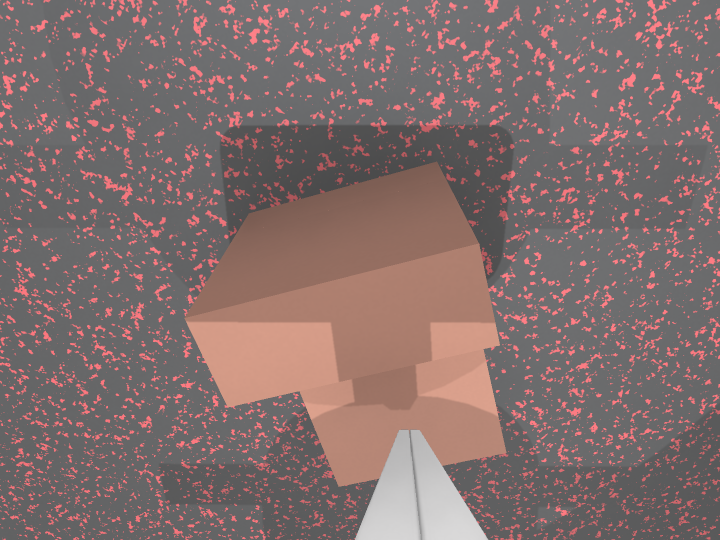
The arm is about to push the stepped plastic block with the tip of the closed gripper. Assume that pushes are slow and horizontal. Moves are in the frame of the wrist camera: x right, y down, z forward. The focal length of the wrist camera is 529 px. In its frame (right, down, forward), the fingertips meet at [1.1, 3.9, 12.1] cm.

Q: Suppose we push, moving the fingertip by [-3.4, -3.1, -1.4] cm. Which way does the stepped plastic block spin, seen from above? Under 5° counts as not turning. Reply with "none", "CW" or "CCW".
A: CW

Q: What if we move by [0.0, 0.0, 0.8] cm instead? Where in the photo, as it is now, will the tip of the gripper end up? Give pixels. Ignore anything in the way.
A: [405, 429]
